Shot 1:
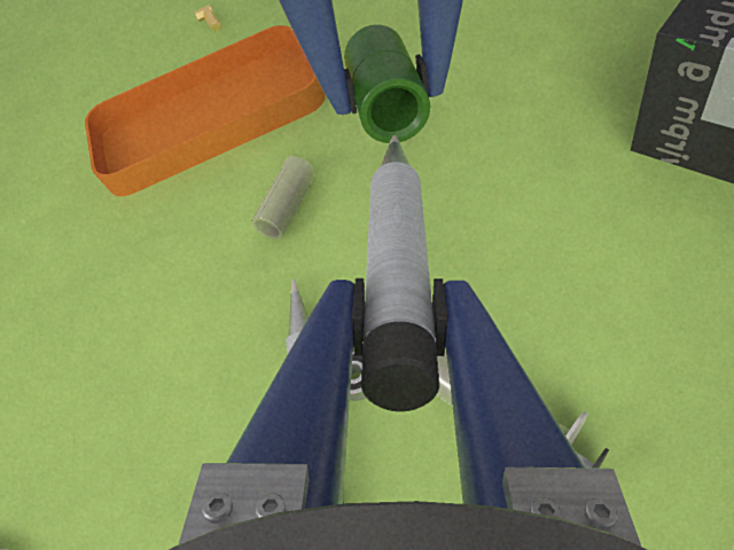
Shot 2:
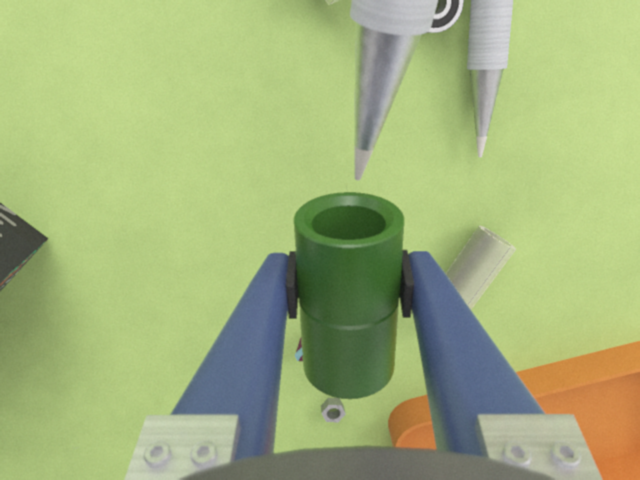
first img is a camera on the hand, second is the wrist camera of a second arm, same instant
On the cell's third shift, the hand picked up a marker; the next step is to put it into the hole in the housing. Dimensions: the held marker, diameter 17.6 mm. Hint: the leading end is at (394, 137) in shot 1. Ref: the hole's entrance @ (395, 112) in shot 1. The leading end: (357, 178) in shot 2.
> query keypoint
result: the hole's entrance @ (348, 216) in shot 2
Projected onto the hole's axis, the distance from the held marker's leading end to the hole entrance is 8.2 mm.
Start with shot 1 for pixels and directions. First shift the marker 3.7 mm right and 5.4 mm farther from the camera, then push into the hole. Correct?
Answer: Not yet. That move goes the wrong way. Tilt the marker's rear end 7 deg right and 11 deg farther from the camera, pivoting on its leading end. Move the marker 3.7 mm right and 5.4 mm closer to the camera. Then push it straight in.
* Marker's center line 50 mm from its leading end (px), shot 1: (395, 196)
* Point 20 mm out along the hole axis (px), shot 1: (404, 138)
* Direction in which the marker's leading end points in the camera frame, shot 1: [0.03, -0.60, 0.80]
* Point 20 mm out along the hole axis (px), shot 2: (348, 145)
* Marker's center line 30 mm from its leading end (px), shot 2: (379, 70)
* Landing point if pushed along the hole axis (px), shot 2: (357, 205)
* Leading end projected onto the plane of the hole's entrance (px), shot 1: (391, 126)
